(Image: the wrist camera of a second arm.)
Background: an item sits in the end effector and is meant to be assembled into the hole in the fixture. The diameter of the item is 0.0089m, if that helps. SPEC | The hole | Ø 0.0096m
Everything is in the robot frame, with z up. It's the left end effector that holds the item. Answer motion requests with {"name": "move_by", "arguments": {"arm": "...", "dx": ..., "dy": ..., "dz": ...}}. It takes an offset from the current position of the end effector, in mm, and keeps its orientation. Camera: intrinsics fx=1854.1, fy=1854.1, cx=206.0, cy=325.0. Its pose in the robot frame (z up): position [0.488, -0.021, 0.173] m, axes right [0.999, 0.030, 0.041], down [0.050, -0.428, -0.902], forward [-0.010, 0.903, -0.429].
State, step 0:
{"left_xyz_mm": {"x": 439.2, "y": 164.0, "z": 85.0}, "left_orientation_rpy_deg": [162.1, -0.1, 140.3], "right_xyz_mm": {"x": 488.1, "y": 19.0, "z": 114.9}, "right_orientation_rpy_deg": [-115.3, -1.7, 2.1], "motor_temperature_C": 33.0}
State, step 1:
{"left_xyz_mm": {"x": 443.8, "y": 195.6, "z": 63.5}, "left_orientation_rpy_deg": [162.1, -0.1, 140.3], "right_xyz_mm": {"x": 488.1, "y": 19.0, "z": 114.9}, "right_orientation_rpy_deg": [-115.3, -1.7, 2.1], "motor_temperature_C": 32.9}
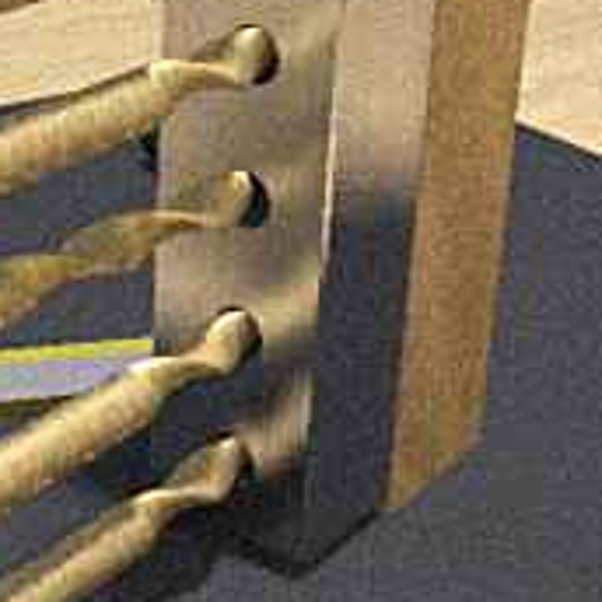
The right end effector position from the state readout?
{"x": 488.1, "y": 19.0, "z": 114.9}

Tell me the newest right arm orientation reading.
[-115.3, -1.7, 2.1]

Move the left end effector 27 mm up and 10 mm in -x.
{"name": "move_by", "arguments": {"arm": "left", "dx": -10.0, "dy": 0.0, "dz": 27.0}}
